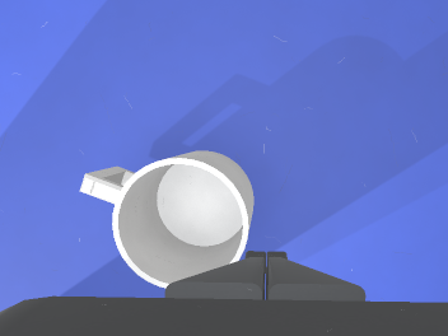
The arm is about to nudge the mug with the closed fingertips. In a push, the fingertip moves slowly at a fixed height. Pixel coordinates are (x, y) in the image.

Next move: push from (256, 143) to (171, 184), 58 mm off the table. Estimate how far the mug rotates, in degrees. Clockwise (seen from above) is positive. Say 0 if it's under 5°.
-31
